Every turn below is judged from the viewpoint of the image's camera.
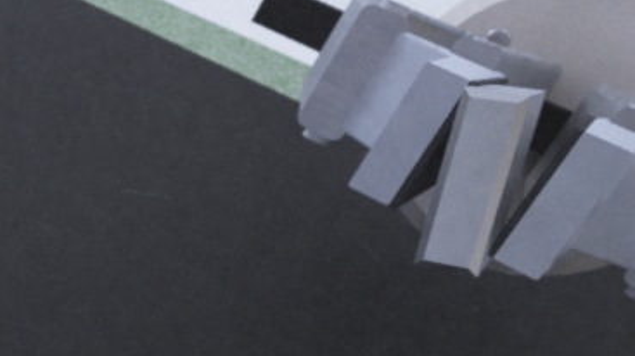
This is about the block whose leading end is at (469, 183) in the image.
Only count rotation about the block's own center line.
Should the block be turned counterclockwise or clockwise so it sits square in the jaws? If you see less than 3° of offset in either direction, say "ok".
clockwise
